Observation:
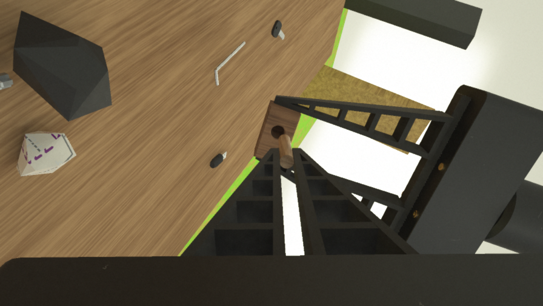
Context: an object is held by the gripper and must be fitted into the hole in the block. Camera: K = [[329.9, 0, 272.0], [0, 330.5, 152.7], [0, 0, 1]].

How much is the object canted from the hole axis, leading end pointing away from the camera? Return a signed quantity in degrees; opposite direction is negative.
3
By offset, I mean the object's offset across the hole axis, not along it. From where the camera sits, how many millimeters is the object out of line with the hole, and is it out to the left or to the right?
3.6 mm, to the right
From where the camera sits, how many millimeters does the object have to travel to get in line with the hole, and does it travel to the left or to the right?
3.6 mm, to the left
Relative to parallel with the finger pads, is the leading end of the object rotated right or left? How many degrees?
0 deg
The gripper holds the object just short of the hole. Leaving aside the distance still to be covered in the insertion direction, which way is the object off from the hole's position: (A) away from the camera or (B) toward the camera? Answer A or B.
A
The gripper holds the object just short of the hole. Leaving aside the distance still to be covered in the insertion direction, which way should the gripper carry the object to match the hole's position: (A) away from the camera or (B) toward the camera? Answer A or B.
B
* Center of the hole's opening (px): (277, 132)
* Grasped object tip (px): (284, 140)
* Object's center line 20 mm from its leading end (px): (285, 150)
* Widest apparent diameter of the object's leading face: 12 px
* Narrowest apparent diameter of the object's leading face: 11 px
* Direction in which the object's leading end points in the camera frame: [0.00, -0.31, 0.95]
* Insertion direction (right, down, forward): [0.00, -0.36, 0.93]
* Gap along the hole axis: 10.1 mm
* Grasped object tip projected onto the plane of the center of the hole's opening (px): (283, 134)
